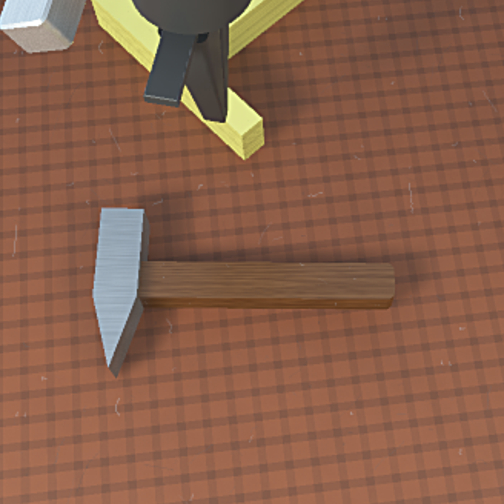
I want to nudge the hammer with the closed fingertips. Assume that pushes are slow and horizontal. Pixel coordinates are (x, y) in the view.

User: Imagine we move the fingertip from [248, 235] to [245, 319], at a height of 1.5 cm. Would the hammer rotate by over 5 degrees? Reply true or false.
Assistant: true
